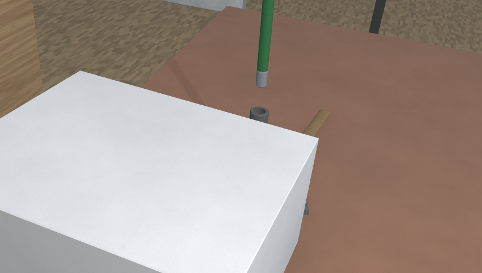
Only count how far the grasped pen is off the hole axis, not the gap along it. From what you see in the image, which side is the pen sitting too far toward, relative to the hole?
The left
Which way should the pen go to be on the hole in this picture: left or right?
right
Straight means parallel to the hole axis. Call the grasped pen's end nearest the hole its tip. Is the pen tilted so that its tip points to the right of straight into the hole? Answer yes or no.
yes
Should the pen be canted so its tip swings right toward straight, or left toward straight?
Left
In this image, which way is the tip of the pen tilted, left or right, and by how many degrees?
Right, 1.7 degrees
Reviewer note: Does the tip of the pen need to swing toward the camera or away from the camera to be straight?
The tip needs to swing 4.0° toward the camera.
